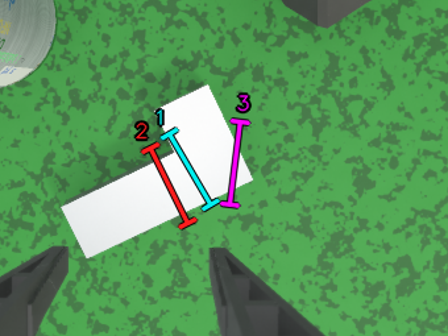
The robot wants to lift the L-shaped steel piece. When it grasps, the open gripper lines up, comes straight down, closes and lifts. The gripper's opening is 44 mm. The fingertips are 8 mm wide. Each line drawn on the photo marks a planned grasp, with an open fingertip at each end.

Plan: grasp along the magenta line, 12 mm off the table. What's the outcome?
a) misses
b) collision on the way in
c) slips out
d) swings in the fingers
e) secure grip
c
